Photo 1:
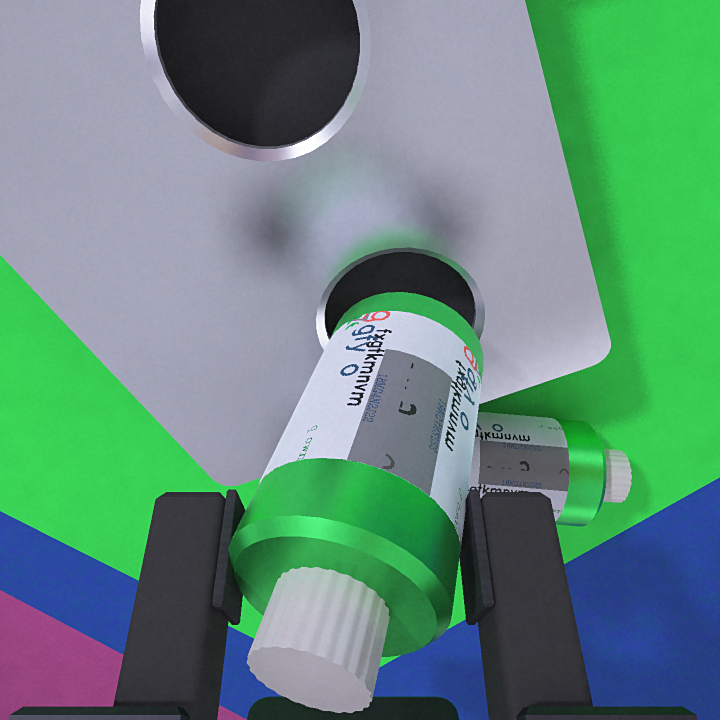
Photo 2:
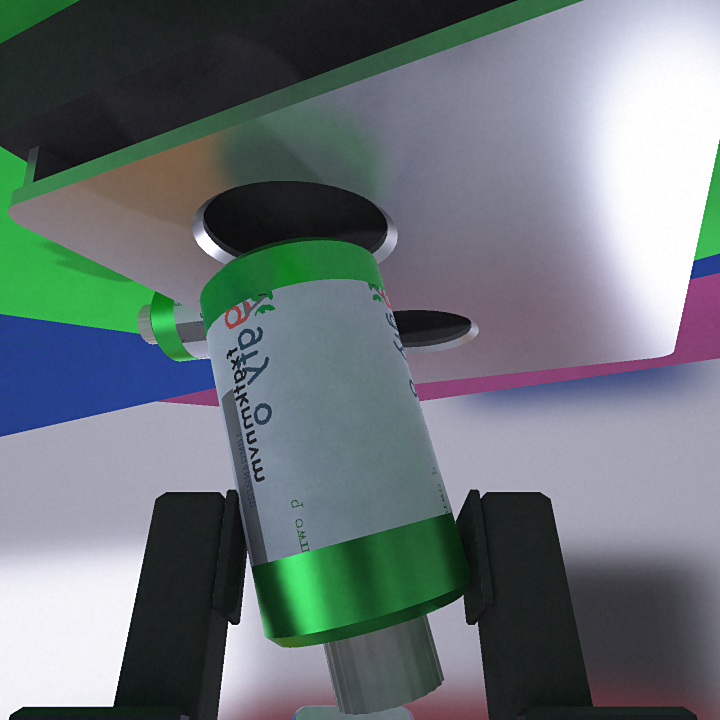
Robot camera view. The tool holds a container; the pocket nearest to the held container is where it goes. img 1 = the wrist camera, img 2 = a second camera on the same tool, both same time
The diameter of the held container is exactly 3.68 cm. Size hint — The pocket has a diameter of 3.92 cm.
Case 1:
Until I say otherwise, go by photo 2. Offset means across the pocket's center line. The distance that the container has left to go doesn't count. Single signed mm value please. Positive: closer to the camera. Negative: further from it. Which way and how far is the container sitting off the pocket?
1.4

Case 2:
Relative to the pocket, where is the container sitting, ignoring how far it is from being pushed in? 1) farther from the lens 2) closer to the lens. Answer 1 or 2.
2

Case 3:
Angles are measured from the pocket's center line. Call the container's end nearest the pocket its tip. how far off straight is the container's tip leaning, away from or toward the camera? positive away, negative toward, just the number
+3°

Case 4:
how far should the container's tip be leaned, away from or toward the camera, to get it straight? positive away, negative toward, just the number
-3°

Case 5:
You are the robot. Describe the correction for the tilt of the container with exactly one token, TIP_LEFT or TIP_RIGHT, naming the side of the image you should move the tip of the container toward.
TIP_RIGHT

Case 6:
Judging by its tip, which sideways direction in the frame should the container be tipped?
Right
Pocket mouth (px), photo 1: (400, 324)
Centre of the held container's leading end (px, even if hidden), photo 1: (407, 353)
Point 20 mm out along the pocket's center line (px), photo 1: (406, 373)
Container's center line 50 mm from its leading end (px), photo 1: (356, 520)
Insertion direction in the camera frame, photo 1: [0.00, -0.61, 0.80]
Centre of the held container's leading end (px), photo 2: (289, 280)
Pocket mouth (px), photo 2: (296, 239)
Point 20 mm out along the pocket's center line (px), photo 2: (293, 327)
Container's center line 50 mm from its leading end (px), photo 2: (349, 525)
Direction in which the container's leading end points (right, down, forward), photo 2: [-0.25, -0.92, 0.29]
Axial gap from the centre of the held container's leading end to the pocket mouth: 10.3 mm
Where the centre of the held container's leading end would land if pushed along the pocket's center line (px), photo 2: (290, 235)
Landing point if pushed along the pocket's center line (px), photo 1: (404, 329)
